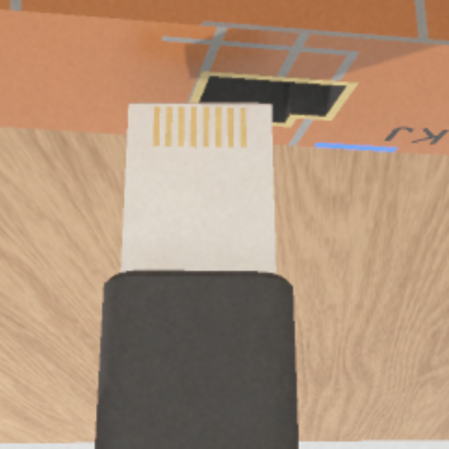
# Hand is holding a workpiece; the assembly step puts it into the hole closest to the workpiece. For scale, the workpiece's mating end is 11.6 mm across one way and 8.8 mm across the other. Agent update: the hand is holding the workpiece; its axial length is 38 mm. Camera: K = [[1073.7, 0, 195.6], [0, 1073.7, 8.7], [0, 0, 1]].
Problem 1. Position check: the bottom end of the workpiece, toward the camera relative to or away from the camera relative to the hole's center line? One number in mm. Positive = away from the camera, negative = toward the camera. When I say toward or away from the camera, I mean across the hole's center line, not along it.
-4
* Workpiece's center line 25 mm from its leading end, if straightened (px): (198, 436)
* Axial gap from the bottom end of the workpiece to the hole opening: 3 mm
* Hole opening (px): (269, 96)

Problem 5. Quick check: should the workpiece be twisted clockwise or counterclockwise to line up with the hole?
clockwise

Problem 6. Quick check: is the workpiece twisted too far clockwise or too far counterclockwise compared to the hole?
counterclockwise
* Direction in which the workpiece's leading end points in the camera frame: [0.01, -0.86, 0.51]
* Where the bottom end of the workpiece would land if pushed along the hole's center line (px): (200, 80)

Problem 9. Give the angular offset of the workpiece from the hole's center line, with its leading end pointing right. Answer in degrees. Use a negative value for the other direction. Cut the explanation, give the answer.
0.2
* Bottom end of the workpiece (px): (199, 118)
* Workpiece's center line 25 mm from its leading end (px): (197, 434)

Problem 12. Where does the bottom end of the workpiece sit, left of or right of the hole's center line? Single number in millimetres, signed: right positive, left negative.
-6

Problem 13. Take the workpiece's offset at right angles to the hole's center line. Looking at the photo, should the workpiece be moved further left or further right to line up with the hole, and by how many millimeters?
Further right, 6 mm

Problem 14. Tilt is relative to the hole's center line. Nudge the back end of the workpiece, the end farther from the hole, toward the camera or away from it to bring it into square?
Away from it

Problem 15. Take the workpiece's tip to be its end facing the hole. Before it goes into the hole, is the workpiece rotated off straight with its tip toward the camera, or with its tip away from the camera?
It's rotated with its tip away from the camera.
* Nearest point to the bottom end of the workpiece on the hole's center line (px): (271, 133)
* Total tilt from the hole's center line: 2.4°
